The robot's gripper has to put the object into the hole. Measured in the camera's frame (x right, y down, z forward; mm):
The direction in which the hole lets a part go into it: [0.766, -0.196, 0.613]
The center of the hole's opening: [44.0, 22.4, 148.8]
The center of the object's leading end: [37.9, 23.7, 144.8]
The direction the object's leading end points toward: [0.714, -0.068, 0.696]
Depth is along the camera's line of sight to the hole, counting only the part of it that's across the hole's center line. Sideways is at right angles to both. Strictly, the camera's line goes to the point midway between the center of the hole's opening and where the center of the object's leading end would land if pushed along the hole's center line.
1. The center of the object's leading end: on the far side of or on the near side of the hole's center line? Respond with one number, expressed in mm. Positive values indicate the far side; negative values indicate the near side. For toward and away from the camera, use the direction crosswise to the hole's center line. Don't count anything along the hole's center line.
1
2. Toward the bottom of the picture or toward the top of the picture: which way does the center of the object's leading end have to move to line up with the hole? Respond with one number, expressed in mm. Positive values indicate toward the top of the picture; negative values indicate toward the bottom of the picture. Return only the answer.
0
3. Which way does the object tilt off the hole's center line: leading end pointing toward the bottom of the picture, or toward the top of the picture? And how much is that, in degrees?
4 degrees down
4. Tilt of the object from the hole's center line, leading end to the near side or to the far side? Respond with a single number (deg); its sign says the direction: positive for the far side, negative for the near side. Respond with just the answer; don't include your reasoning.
8
